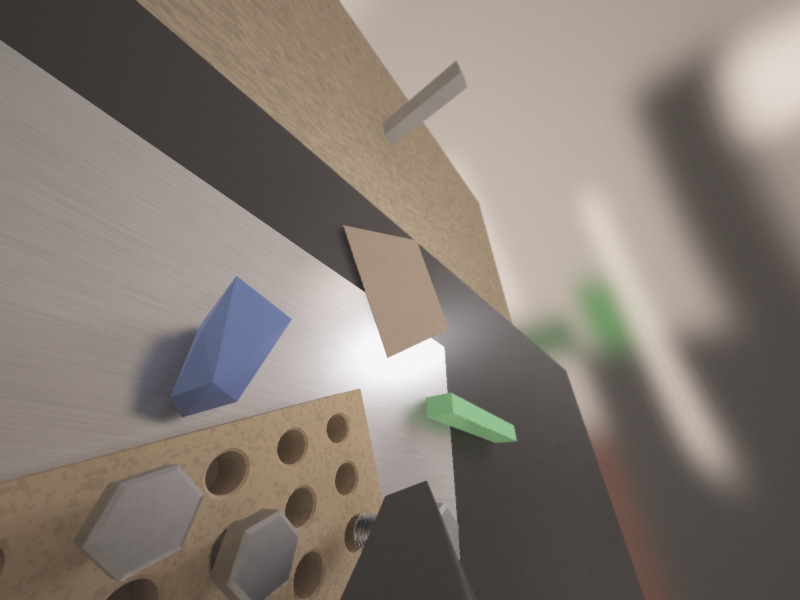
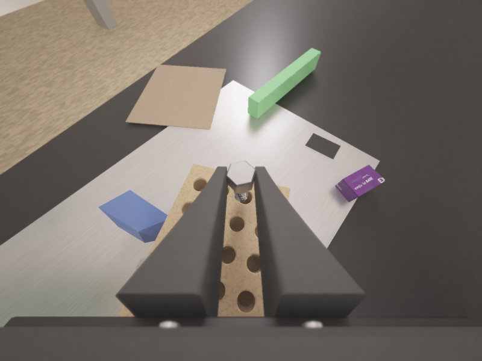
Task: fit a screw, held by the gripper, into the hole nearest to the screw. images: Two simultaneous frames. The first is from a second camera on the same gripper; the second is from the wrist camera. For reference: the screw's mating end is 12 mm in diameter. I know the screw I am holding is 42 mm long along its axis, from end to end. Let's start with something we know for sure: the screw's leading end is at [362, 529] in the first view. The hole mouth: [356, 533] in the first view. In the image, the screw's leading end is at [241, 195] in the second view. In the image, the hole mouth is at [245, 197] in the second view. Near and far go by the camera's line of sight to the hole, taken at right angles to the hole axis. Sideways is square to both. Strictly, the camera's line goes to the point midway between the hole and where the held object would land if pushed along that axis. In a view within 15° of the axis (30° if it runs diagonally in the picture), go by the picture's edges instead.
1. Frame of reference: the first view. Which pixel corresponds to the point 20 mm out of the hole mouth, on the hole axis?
[391, 537]

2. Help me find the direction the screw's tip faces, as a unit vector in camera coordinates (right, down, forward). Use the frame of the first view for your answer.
[-0.80, 0.33, 0.51]

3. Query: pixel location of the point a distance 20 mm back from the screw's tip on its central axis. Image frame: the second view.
[241, 186]

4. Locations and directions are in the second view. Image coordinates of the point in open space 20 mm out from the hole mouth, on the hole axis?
[245, 188]

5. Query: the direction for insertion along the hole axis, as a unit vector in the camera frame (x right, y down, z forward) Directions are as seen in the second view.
[0.01, 0.45, 0.89]

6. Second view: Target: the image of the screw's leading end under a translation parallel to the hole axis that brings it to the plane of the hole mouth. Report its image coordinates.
[241, 198]

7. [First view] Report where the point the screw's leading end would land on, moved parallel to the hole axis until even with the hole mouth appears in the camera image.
[351, 528]

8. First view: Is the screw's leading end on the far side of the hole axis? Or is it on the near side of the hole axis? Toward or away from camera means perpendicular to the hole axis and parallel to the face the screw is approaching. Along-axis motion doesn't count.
Near side

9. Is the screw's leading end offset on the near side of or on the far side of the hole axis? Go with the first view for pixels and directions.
Near side

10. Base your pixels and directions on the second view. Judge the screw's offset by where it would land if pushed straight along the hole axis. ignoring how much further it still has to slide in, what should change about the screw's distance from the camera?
make it farther

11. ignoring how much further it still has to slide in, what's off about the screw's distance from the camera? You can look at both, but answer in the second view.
it's too close
